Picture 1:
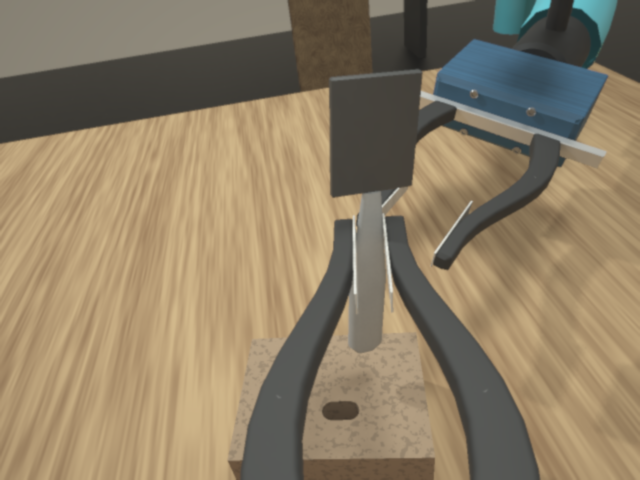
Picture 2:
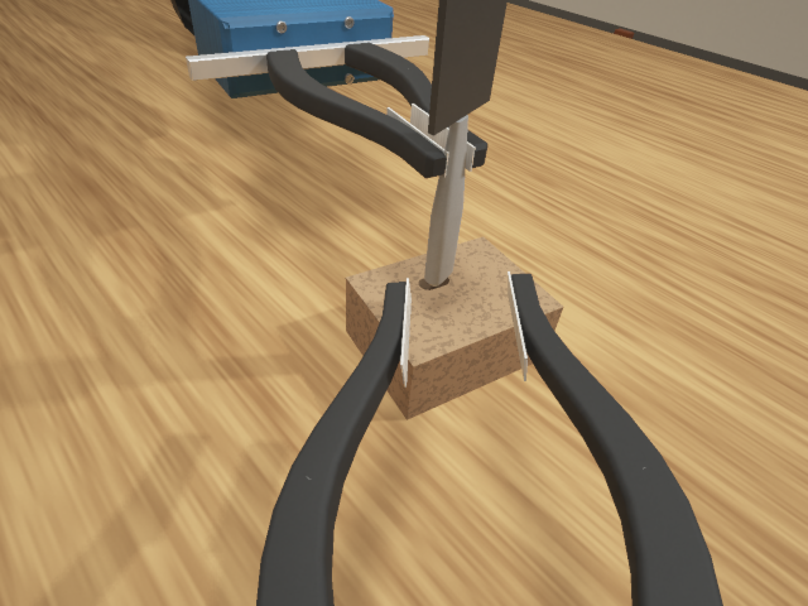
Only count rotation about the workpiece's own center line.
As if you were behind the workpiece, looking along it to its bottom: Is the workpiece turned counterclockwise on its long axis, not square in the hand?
Yes

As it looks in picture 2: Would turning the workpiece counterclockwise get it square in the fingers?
No

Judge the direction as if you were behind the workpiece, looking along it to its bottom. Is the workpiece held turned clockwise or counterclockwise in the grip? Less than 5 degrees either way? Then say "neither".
Counterclockwise

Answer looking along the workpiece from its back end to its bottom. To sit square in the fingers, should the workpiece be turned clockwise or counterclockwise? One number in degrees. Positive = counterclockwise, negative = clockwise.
-20
